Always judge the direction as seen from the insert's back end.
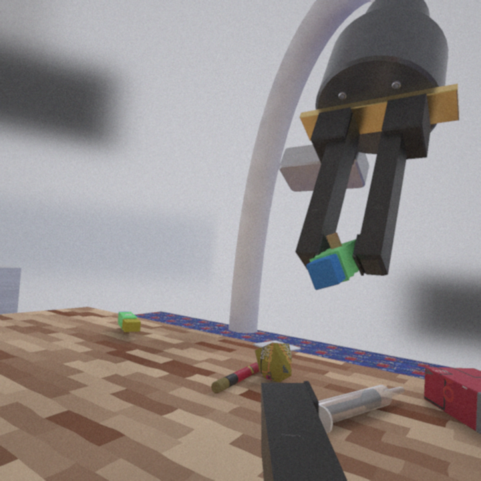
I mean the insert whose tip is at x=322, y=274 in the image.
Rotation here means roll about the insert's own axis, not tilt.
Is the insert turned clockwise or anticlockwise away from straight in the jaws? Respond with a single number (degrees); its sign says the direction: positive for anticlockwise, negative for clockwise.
-19

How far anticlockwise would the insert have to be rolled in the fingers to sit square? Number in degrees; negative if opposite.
+19
